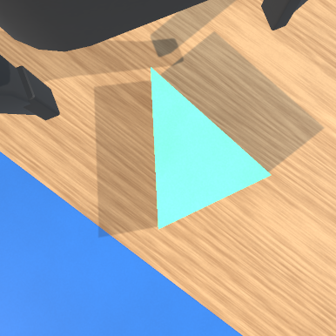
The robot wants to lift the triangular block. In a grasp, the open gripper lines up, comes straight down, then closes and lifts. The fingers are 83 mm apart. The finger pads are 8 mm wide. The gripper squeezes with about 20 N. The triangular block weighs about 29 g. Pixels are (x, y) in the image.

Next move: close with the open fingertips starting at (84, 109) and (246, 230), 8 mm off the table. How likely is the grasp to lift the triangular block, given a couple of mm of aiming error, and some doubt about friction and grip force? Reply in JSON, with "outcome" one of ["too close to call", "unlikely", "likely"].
{"outcome": "too close to call"}
